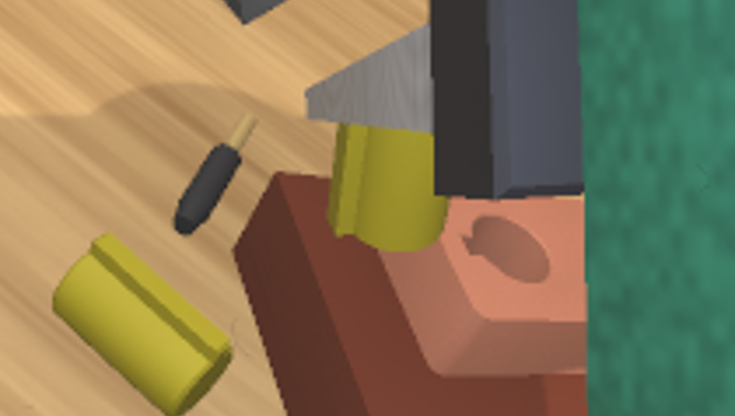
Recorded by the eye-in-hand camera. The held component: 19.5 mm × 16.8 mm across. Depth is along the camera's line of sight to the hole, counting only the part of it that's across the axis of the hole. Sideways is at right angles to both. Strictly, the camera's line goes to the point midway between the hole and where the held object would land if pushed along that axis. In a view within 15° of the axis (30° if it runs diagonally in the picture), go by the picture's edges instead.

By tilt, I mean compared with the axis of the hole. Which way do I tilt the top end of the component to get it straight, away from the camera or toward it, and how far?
Away from the camera, 11.4 degrees
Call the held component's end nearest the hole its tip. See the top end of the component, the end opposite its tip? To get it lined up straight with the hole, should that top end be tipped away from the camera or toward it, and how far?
Away from the camera, 11.4 degrees.
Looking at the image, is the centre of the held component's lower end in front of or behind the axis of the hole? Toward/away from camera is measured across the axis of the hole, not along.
In front
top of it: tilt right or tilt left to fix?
right
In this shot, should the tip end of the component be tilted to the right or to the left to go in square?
It should be tilted to the left.
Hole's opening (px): (513, 247)
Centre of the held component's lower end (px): (394, 219)
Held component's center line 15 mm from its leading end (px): (406, 150)
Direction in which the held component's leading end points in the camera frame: [-0.11, 0.76, 0.64]
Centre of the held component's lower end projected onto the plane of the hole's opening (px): (376, 246)
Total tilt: 20.0°
